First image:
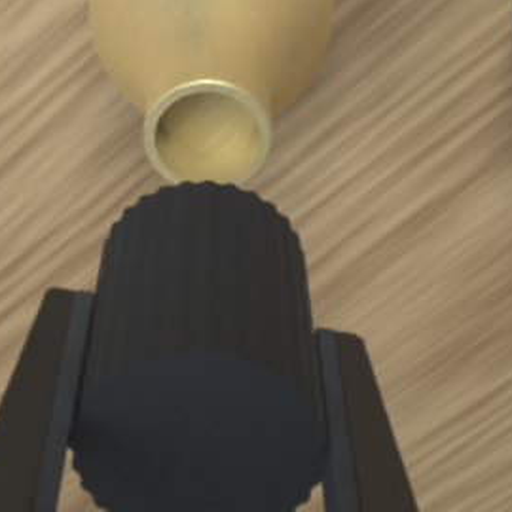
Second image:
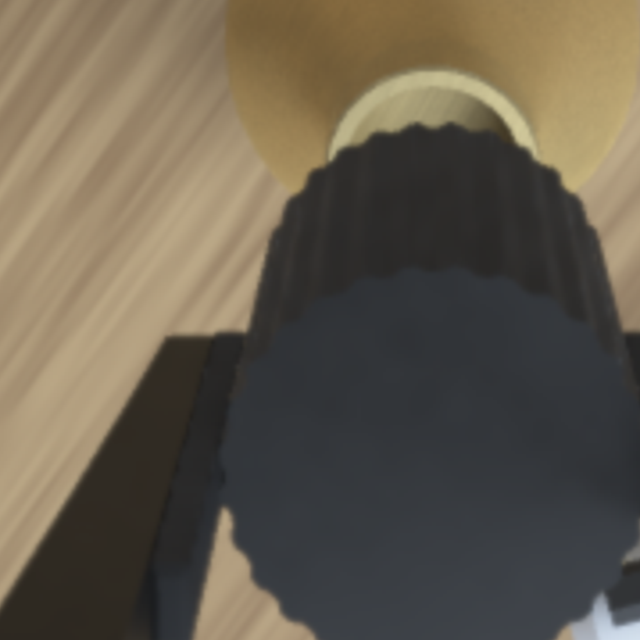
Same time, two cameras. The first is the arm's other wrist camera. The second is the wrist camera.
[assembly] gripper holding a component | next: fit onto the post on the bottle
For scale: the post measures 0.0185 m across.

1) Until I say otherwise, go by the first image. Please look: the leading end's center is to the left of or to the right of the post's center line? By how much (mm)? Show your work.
Leading end at [202, 267], post at [207, 139]
Gap along the axis ≈ 29.2 mm
Pushed straight on, it lands at [206, 144]
Its miss has a component of 1.2 px to the left
Scale that way ≈ 7.02 px/mm
Offset = 1.2 / 7.02 = 0.2 mm
Answer: Left, 0.2 mm
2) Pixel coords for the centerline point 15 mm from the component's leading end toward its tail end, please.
[200, 353]
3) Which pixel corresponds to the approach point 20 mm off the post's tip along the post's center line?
[205, 217]
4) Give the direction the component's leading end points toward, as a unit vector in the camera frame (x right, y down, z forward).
[0.03, -0.42, 0.91]
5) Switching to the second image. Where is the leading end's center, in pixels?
[434, 288]
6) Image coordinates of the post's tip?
[433, 173]
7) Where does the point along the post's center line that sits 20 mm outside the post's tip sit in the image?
[433, 255]
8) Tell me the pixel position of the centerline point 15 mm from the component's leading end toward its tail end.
[434, 375]
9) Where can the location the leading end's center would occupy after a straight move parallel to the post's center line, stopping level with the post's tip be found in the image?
[433, 164]
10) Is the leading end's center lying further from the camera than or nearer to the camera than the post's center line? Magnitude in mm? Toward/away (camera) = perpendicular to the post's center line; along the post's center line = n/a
Nearer, 0.8 mm
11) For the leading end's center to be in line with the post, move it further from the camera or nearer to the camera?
Further
